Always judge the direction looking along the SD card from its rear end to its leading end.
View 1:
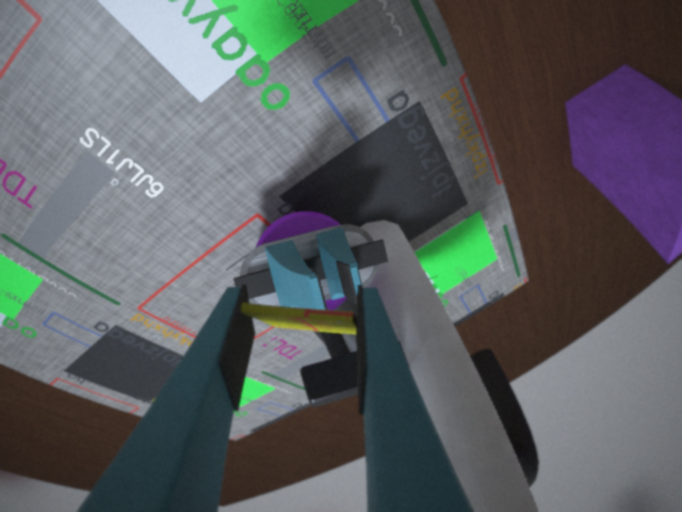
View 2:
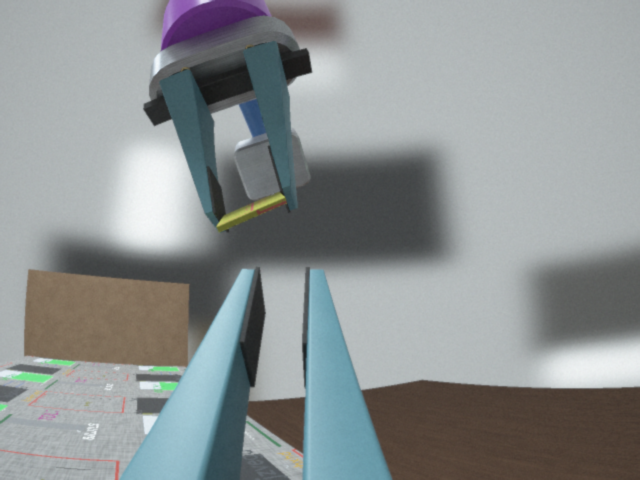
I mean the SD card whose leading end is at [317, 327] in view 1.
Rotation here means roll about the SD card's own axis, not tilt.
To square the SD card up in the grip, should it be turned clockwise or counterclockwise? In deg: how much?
5 degrees counterclockwise

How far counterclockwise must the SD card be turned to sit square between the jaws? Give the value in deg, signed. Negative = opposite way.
5
